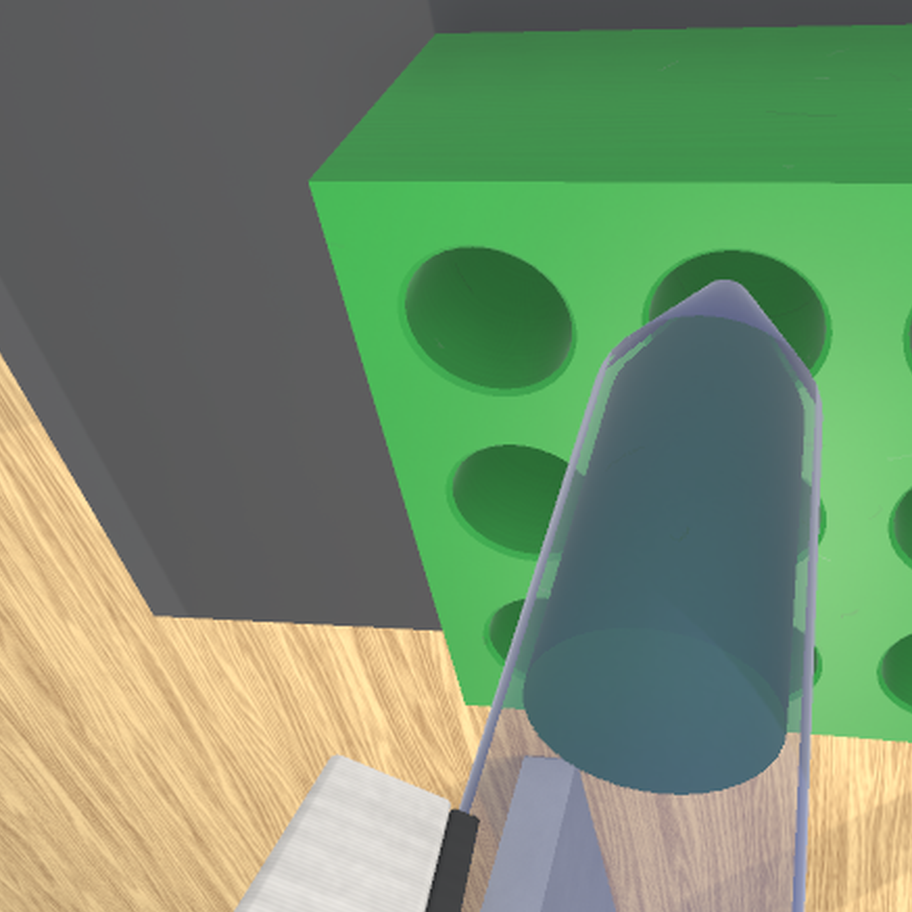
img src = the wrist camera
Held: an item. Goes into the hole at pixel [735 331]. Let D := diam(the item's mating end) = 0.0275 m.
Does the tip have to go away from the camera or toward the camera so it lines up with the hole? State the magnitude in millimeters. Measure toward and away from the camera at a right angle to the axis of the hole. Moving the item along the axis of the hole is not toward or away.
Away, 15.5 mm

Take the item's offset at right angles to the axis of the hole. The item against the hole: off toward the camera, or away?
toward the camera

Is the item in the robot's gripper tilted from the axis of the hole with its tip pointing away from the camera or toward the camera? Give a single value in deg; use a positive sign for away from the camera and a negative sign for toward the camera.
1

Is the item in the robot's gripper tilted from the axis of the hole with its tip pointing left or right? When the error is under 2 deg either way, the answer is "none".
none
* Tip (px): (725, 301)
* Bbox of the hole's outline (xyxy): [647, 254, 825, 400]
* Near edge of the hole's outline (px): (749, 255)
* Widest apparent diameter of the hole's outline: 179 px
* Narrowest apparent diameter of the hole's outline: 145 px
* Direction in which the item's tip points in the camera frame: [0.14, -0.60, 0.79]
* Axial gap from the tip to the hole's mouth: 15.3 mm
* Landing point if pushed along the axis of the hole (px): (736, 244)
